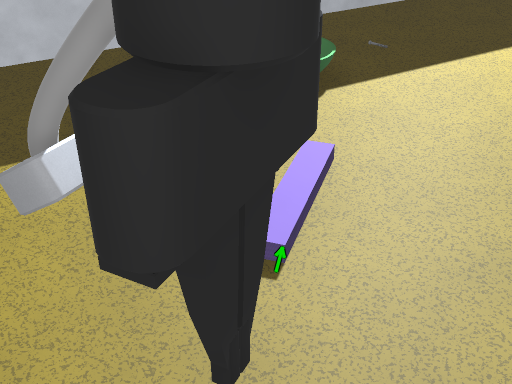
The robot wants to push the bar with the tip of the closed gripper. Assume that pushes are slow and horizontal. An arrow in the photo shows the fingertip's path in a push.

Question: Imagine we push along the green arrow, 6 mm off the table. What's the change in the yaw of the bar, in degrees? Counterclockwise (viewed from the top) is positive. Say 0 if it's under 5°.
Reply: 0
